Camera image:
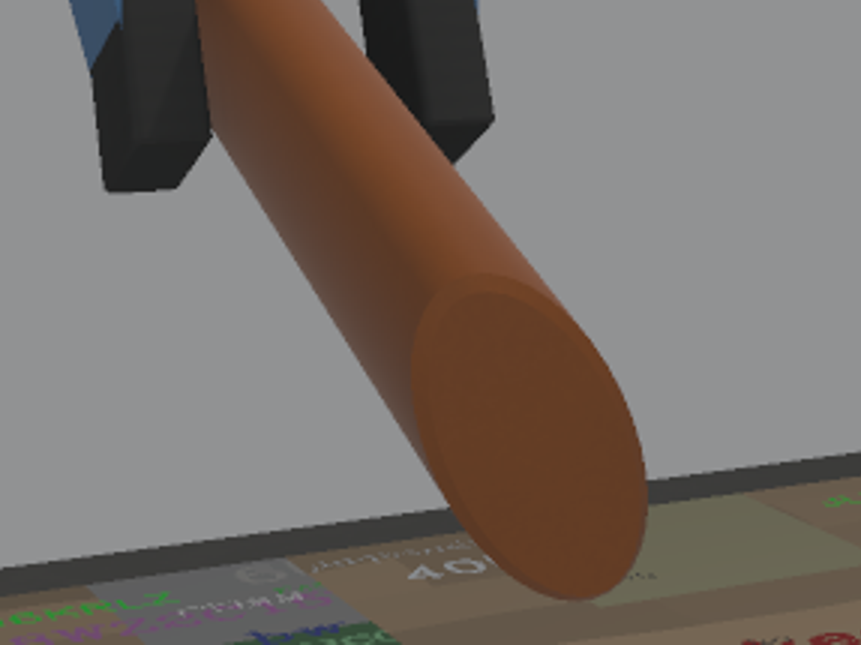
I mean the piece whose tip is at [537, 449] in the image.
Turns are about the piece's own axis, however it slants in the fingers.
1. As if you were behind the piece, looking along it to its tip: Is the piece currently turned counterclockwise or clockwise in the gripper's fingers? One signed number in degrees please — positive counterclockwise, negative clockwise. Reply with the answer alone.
-29
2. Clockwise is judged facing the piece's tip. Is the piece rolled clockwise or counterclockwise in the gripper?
Counterclockwise
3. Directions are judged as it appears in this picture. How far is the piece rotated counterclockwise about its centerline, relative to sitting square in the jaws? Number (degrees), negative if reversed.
29
